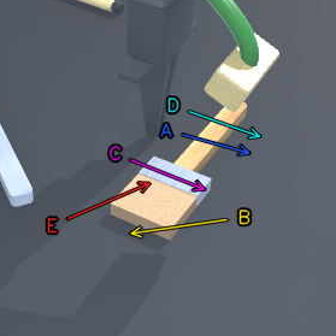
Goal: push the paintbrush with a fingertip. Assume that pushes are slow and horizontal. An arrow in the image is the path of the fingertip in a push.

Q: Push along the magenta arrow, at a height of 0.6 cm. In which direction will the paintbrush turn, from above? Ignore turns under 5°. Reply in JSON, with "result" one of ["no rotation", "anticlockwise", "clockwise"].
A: {"result": "anticlockwise"}
